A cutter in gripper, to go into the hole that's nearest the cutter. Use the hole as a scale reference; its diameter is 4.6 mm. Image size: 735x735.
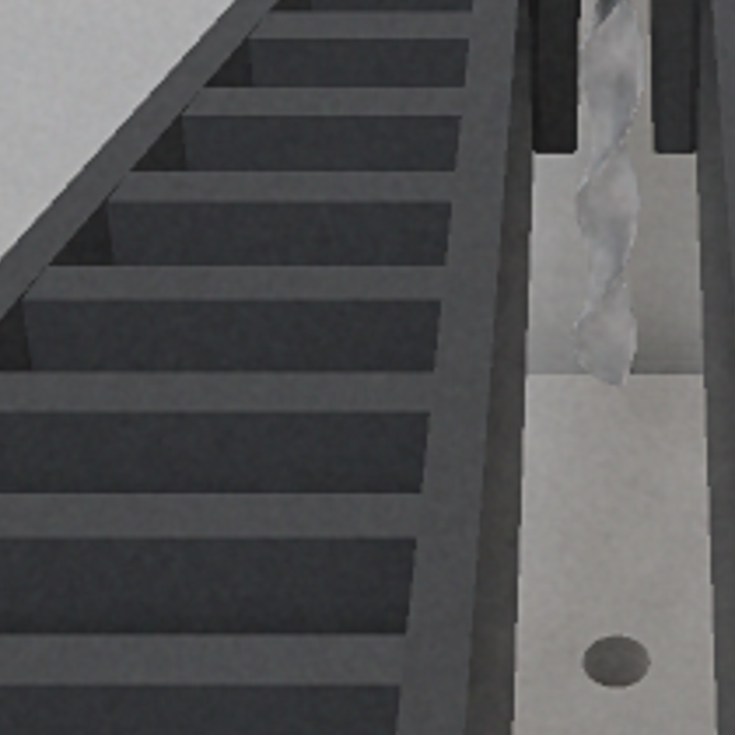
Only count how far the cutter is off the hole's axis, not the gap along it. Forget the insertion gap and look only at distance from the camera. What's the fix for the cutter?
Move it toward the camera.

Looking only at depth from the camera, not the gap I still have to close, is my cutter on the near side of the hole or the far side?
It's on the far side.

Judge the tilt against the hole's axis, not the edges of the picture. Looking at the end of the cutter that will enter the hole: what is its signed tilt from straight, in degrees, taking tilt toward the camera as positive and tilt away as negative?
2°

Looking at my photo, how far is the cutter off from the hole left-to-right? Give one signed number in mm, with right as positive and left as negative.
-0.9 mm

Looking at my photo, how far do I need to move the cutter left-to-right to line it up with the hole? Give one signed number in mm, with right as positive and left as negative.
+0.9 mm

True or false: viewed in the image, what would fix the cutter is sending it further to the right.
True
